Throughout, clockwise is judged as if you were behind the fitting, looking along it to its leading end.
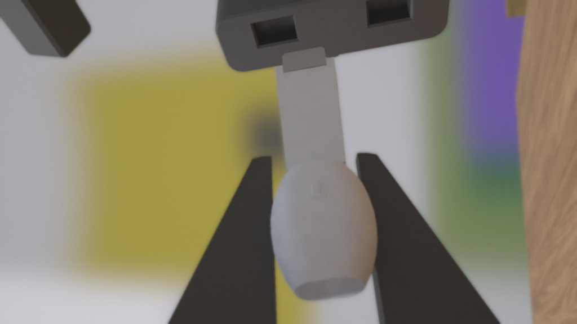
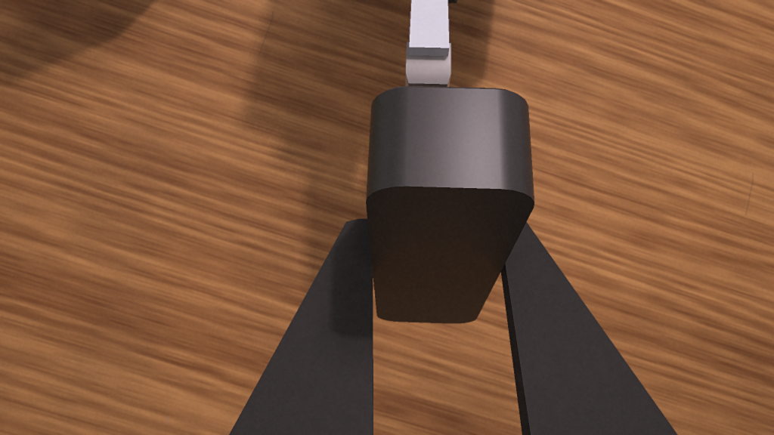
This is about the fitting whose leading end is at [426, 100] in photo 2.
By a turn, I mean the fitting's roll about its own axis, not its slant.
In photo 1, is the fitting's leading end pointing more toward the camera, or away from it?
Away
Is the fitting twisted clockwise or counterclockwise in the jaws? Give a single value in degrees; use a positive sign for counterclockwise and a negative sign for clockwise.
+11
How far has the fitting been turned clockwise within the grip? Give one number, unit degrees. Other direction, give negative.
-11
